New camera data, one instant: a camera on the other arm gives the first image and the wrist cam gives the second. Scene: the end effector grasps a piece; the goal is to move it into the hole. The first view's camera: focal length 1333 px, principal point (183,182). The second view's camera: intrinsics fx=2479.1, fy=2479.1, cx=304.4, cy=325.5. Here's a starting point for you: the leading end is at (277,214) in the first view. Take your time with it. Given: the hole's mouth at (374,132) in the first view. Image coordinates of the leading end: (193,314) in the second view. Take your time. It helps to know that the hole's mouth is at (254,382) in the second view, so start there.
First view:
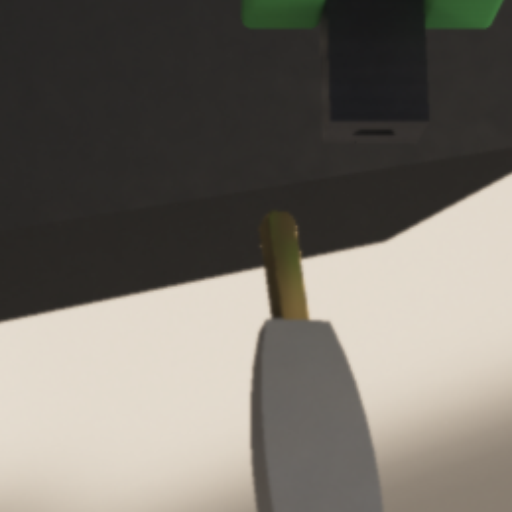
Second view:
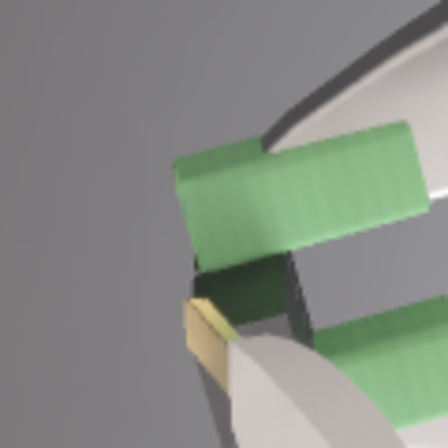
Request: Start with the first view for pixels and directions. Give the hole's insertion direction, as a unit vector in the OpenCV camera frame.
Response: [0.00, -0.97, 0.24]

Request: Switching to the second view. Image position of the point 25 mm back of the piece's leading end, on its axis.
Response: (295,432)

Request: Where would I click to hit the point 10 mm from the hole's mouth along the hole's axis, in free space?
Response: (253,429)

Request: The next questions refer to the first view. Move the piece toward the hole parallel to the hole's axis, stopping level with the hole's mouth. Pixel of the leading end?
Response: (276,137)

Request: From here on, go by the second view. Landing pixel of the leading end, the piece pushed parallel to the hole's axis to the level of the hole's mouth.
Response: (196,275)

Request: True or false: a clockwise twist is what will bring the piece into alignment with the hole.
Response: False

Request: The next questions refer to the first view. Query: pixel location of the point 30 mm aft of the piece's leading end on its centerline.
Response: (312,459)

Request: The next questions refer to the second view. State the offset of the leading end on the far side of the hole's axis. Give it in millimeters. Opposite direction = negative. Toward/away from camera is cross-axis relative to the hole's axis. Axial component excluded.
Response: -10.0

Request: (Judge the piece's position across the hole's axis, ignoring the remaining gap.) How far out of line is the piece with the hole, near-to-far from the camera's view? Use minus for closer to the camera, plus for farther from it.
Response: -10.0 mm

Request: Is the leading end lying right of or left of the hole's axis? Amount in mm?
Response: left, 5.5 mm

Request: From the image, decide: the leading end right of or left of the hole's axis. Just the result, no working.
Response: left

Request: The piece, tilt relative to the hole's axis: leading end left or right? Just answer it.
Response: left

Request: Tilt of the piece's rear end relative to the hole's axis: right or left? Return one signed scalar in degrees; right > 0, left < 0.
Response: 19

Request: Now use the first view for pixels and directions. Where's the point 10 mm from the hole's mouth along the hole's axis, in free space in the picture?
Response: (377,216)

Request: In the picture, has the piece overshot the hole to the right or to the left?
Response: It has overshot to the left.

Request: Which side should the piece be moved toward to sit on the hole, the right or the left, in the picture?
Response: right
